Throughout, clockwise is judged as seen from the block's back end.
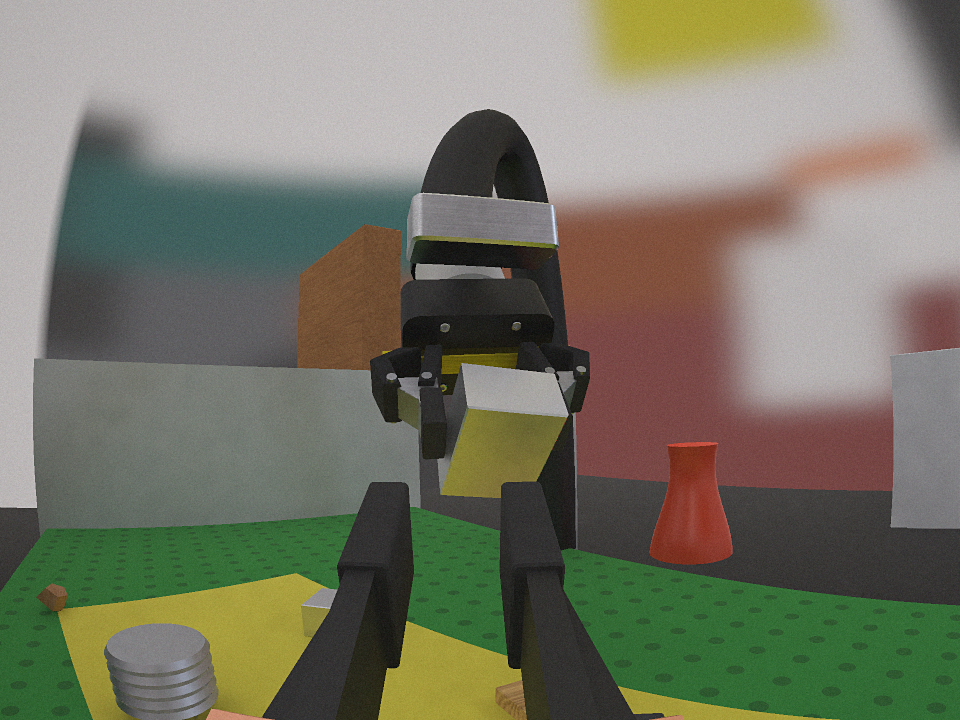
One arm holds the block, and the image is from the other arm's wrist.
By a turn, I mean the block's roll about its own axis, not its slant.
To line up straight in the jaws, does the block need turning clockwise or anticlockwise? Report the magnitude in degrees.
9.2° clockwise
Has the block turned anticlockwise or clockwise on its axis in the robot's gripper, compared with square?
Anticlockwise
